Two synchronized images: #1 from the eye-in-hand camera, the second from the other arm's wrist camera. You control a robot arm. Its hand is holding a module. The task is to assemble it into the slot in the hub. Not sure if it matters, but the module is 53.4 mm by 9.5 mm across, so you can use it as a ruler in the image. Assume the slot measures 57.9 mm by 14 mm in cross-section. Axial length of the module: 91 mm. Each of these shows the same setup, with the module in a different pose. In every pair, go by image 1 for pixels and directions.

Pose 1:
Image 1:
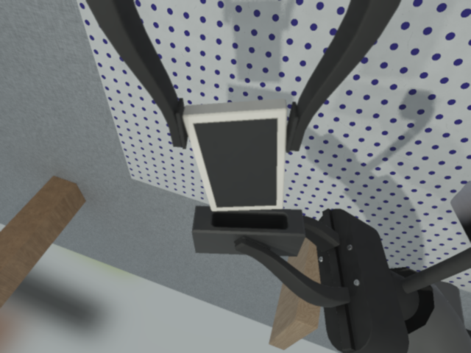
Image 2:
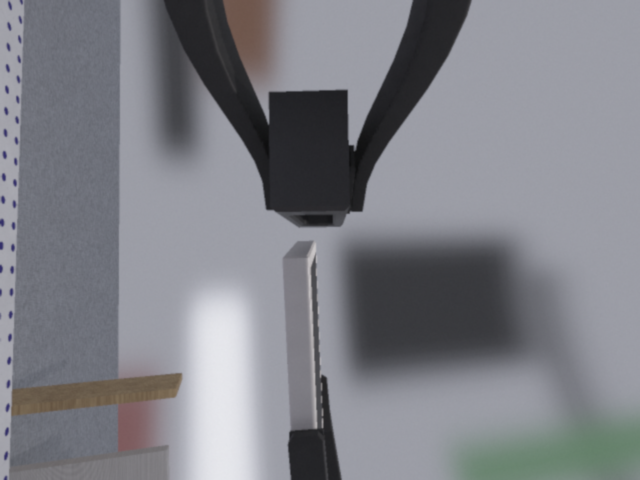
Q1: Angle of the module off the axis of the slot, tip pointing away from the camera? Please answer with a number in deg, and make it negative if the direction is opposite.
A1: 1.6
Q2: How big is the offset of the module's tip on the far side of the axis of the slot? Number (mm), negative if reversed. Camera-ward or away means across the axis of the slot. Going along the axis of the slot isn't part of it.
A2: 6
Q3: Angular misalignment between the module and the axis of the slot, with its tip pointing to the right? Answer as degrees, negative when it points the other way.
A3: 7.0
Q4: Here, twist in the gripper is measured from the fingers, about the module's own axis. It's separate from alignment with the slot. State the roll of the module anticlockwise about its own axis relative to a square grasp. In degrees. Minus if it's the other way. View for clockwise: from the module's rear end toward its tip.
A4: 0.1
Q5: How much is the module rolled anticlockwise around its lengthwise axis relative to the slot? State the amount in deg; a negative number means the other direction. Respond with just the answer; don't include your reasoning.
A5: 0.2
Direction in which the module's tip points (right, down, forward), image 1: [0.10, 0.63, 0.77]
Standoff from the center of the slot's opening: 10 mm

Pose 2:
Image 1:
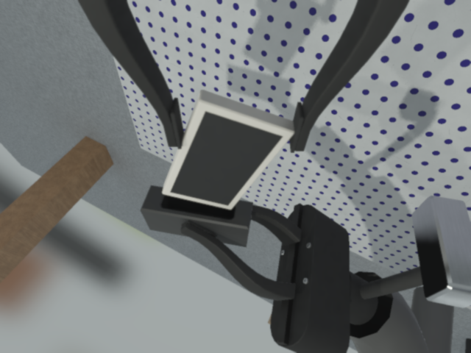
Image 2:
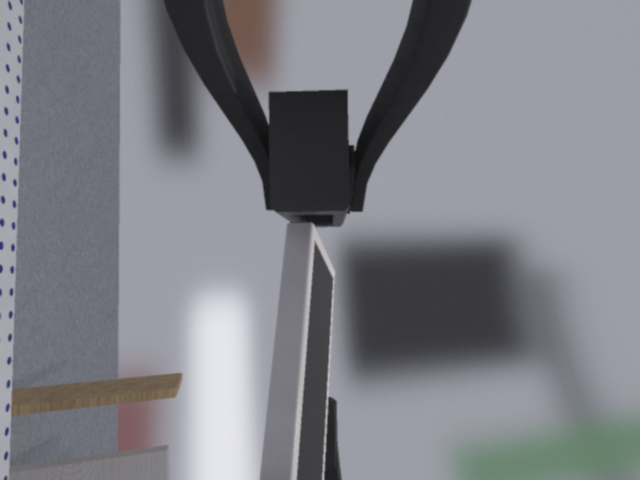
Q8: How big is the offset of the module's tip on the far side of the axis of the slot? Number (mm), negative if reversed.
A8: 0
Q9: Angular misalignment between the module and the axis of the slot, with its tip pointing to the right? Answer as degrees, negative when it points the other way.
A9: -21.0
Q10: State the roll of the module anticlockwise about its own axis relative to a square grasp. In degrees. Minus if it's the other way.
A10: 0.2
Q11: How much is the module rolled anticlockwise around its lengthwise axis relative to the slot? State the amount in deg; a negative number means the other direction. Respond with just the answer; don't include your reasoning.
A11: 8.8
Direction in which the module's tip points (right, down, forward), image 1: [-0.38, 0.54, 0.75]
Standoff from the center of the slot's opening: 11 mm

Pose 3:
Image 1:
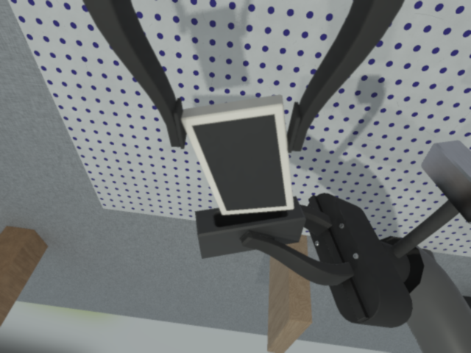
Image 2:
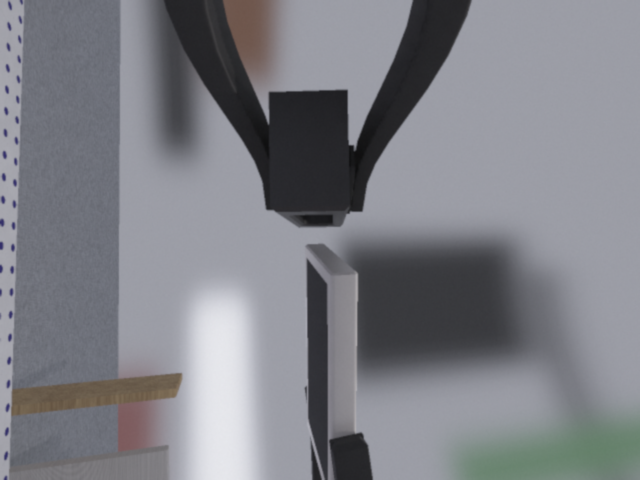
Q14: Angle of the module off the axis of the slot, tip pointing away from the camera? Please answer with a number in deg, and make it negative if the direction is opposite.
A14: 2.4
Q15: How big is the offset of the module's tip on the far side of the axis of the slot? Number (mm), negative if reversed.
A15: -3
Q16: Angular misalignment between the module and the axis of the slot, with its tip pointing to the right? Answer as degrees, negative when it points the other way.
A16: 11.5
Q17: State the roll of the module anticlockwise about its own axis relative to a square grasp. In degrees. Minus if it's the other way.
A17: -1.1
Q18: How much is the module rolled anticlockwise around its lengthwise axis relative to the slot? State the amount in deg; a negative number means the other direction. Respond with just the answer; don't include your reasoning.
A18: -13.3
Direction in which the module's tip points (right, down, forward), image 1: [0.20, 0.65, 0.74]
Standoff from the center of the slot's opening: 14 mm

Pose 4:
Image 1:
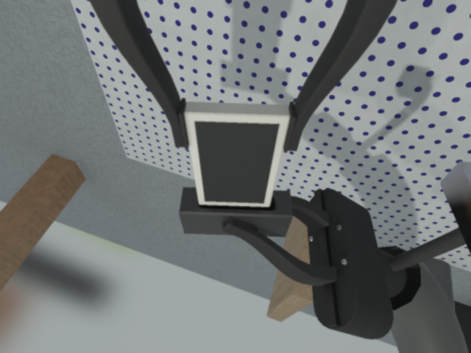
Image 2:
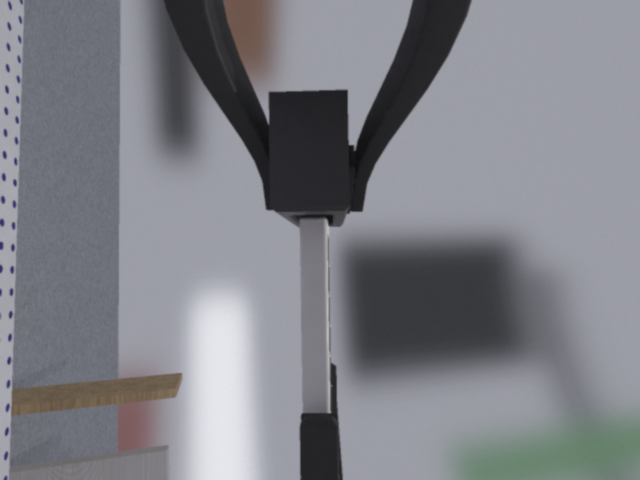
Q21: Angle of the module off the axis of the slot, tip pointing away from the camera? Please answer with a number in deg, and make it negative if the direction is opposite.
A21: 0.0
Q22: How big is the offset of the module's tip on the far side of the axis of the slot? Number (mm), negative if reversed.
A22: 0
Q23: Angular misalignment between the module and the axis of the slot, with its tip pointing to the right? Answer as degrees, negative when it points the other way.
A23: 0.0
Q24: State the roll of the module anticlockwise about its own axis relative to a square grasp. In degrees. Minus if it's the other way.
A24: 0.0
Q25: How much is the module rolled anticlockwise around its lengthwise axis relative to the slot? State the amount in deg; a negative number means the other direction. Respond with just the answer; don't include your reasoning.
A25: 0.0
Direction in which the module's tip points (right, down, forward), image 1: [-0.02, 0.58, 0.81]
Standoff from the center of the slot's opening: 0 mm

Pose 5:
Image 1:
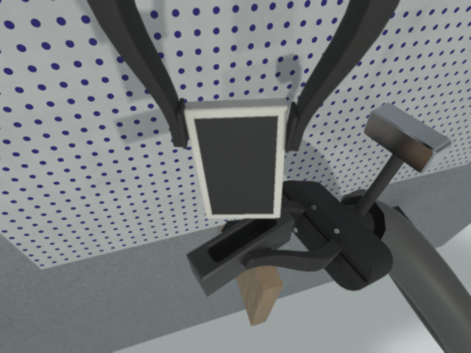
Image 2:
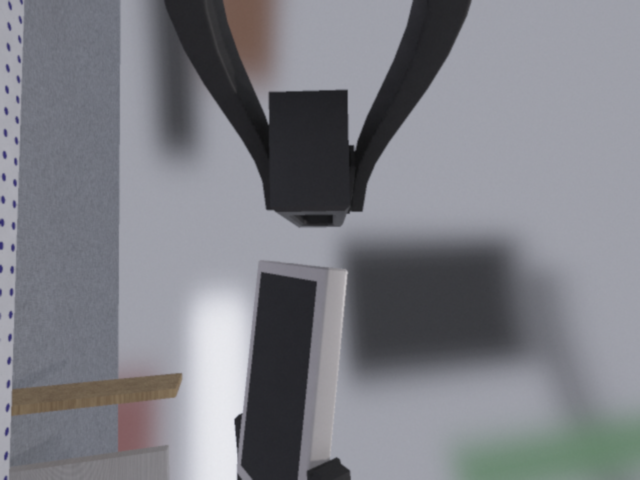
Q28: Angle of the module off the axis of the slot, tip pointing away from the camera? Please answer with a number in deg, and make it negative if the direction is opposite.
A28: -6.4
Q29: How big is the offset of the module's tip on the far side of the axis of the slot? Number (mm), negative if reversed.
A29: 9
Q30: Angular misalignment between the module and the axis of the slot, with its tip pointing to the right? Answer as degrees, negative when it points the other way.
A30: 2.2
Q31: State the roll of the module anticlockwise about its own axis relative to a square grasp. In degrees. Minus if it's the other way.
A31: -0.5
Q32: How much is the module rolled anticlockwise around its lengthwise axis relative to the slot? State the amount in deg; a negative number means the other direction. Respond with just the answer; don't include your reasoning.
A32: -35.8
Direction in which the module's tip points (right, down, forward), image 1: [0.06, 0.71, 0.70]
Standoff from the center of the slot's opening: 17 mm

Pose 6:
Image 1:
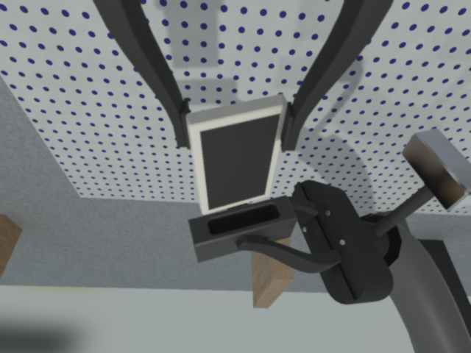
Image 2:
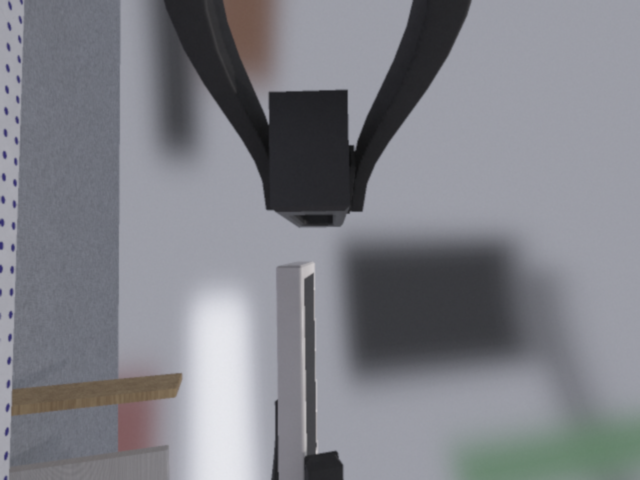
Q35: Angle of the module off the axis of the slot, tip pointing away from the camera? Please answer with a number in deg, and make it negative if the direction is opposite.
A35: 0.0
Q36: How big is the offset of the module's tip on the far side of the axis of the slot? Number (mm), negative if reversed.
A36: 6
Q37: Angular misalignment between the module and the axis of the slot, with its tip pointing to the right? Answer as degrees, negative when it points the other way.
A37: 0.0
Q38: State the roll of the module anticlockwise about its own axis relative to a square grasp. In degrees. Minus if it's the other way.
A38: 20.3
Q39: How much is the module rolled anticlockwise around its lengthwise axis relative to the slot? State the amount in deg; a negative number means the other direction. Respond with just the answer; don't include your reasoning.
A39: 2.0
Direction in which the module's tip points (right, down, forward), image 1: [-0.02, 0.58, 0.81]
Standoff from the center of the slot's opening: 17 mm
